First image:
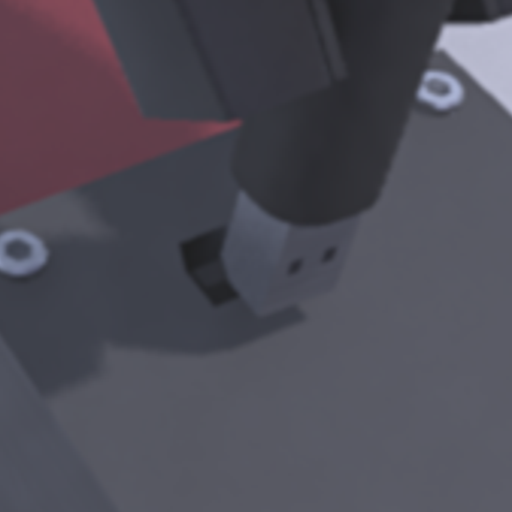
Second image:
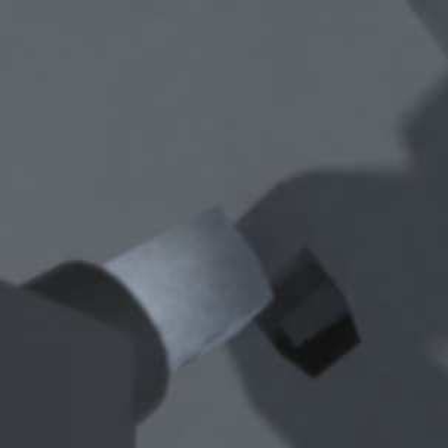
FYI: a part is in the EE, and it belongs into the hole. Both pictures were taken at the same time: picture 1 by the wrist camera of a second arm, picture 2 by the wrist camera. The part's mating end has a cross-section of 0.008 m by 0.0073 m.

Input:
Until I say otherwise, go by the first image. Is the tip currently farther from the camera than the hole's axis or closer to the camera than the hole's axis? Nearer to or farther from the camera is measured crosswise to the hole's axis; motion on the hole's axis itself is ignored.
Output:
Closer

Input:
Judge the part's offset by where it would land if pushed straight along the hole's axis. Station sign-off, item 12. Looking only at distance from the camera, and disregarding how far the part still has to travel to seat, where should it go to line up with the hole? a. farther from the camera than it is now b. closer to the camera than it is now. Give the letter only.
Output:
a
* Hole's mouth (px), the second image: (305, 318)
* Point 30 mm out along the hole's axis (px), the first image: (279, 15)

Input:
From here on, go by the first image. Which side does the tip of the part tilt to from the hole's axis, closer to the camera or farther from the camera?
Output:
Closer

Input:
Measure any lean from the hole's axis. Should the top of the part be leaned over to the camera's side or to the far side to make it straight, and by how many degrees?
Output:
To the camera's side, 4 degrees.
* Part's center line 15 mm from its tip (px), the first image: (312, 152)
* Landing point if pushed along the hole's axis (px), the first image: (264, 305)
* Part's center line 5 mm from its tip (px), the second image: (176, 301)
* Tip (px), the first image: (271, 276)
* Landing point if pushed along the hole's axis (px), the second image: (259, 254)
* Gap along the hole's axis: 4.1 mm
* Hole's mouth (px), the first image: (229, 261)
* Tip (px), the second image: (224, 273)

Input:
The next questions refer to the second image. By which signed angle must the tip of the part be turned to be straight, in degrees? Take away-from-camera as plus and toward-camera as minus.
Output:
+5°

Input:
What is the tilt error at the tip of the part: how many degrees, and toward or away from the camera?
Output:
5° toward the camera
